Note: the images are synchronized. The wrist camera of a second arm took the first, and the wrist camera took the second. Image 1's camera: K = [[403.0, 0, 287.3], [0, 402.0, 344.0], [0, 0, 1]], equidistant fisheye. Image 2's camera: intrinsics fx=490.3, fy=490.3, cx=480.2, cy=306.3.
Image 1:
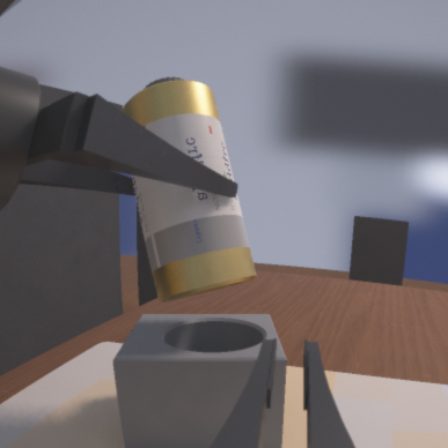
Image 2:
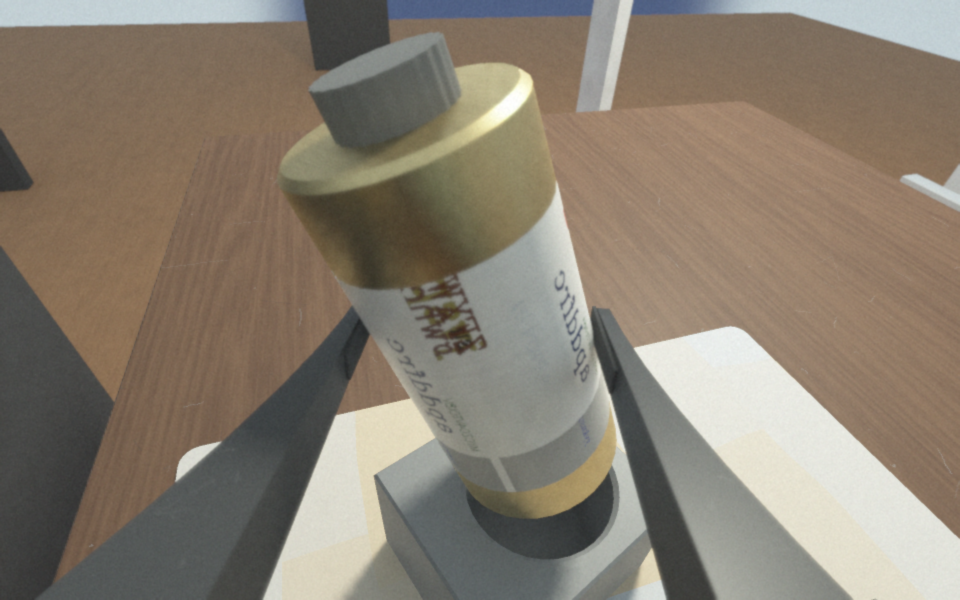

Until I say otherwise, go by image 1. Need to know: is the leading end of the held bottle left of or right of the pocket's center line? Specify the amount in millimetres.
3.3 mm left
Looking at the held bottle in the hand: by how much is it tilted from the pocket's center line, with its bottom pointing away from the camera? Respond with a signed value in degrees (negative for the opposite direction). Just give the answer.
-15
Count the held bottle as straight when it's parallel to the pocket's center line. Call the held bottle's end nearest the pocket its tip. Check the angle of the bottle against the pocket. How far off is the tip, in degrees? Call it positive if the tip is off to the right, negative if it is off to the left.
+14°
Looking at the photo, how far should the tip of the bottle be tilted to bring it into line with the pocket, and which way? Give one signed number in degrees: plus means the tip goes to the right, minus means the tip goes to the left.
-14°
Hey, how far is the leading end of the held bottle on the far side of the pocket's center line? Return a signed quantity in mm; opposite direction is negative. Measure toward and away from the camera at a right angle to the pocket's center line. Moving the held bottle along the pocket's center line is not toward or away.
+3.2
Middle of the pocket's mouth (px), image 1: (213, 332)
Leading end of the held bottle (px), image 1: (208, 290)
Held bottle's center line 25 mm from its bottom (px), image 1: (199, 252)
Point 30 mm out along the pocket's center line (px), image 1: (213, 286)
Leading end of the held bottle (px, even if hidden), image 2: (535, 443)
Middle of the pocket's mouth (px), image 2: (539, 479)
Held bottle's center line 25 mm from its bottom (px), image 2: (518, 403)
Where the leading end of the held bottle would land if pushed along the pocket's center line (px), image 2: (528, 478)
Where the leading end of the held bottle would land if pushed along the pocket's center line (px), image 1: (208, 331)
